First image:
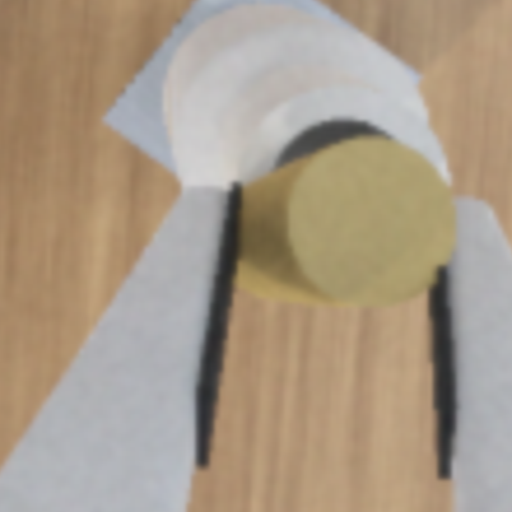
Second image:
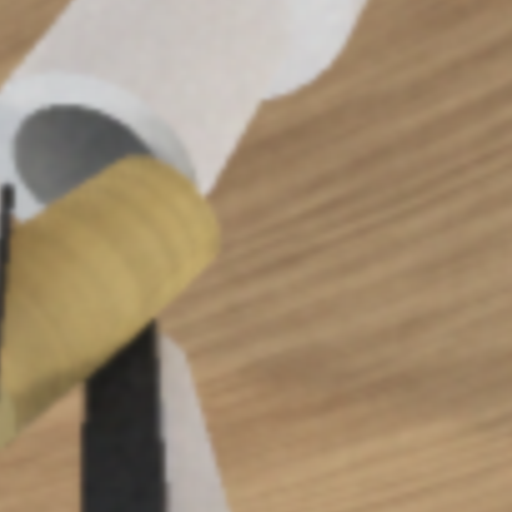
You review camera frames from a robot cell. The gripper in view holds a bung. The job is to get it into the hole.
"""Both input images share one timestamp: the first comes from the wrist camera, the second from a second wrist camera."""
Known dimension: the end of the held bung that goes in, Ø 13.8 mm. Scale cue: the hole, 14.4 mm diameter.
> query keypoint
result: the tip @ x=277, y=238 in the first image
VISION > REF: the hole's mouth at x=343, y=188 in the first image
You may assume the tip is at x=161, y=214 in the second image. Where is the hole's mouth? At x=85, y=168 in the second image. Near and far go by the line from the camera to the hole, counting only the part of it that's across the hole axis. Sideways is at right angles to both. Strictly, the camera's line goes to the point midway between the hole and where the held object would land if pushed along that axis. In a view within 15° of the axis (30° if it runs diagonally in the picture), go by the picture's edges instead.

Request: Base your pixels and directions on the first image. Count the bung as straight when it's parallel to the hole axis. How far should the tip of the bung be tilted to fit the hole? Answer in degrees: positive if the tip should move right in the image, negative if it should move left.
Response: +11.4°
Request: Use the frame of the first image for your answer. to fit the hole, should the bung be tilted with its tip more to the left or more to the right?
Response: right
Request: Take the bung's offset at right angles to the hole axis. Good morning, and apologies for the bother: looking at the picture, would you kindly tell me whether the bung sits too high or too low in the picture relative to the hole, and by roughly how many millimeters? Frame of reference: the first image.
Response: Too low, by 4.7 mm
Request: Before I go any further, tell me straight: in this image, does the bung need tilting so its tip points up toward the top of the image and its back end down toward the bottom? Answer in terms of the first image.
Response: Yes
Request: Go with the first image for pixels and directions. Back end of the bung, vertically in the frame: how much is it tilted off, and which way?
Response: 12.8°, up
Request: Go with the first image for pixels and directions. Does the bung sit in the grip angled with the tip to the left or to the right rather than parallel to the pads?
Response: Left
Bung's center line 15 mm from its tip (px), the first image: x=325, y=230
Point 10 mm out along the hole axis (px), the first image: x=357, y=204
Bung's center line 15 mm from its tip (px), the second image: x=49, y=300
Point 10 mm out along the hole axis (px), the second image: x=40, y=232
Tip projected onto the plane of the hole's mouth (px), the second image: x=169, y=201
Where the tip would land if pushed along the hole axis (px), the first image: x=275, y=234
